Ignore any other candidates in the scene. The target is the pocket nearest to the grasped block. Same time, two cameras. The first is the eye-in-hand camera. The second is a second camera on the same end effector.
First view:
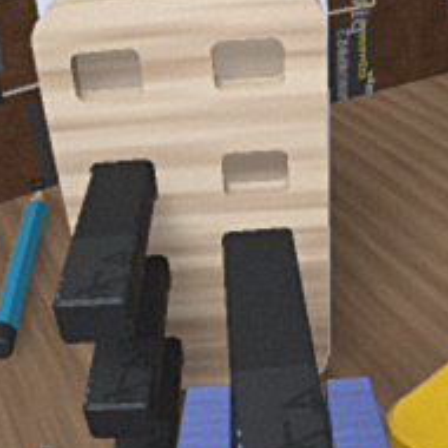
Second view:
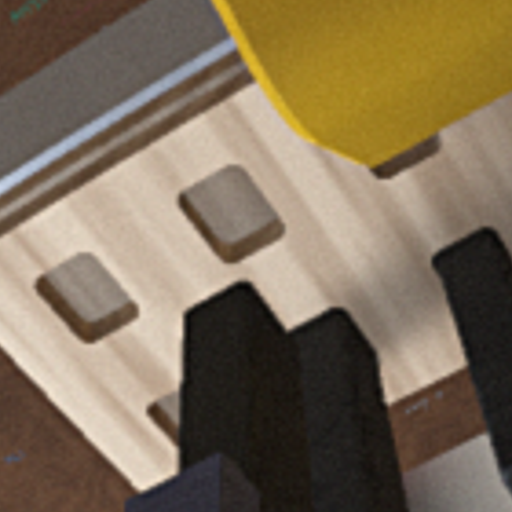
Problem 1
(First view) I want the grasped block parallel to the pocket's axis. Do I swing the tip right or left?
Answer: right
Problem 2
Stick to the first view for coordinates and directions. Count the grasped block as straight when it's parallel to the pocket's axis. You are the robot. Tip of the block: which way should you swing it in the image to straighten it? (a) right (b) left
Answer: a
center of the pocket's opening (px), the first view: [255, 173]
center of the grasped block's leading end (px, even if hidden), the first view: [258, 248]
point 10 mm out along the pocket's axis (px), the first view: [256, 194]
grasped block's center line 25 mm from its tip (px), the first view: [267, 325]
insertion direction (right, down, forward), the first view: [-0.05, -0.61, 0.79]
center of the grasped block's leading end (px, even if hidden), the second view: [241, 329]
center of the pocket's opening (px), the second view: [231, 215]
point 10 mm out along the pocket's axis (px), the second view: [234, 248]
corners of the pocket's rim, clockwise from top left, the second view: [170, 197], [237, 158], [291, 233], [226, 269]
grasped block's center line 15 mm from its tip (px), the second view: [243, 394]
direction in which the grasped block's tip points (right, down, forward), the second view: [-0.03, -0.58, 0.82]
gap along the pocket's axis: 32 mm
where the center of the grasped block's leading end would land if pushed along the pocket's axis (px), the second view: [233, 214]
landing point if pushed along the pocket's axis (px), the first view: [255, 174]
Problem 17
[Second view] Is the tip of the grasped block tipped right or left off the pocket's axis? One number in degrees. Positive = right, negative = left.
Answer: 1
